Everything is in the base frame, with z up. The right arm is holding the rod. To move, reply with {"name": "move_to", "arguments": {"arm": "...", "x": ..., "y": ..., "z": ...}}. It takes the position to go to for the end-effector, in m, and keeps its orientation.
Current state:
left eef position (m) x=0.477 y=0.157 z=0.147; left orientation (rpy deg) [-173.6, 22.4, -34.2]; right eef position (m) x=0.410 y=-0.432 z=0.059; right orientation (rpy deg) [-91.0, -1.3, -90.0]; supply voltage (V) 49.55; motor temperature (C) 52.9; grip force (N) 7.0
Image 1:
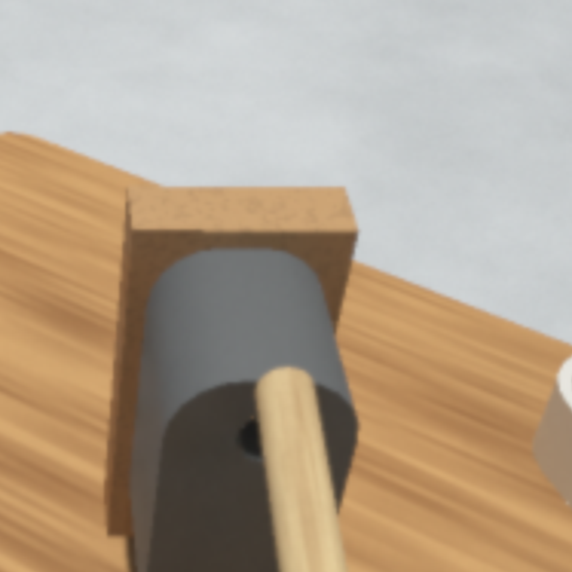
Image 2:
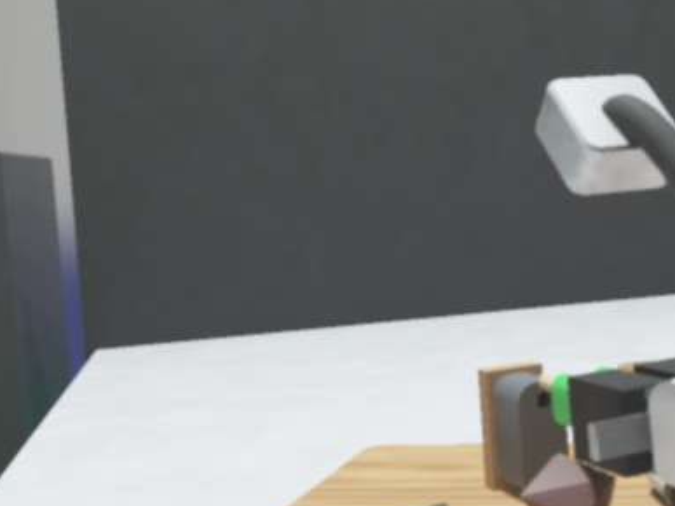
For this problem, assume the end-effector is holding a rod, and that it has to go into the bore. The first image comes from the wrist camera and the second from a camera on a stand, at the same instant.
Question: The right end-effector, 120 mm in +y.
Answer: {"name": "move_to", "arguments": {"arm": "right", "x": 0.410, "y": -0.312, "z": 0.059}}
